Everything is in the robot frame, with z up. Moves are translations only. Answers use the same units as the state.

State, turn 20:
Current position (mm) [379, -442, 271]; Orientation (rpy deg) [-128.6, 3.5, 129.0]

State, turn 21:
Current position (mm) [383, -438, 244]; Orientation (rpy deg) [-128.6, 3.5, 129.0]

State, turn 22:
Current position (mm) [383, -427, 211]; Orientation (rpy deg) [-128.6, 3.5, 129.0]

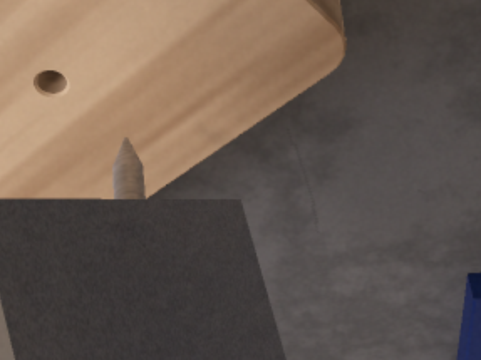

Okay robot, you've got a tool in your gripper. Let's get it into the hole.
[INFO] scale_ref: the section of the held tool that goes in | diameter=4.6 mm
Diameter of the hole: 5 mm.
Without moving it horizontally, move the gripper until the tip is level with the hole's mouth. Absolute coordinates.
[383, -427, 198]

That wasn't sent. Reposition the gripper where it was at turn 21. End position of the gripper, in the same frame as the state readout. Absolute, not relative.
[383, -438, 244]

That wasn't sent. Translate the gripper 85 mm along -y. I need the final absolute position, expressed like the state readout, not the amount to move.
[383, -512, 211]
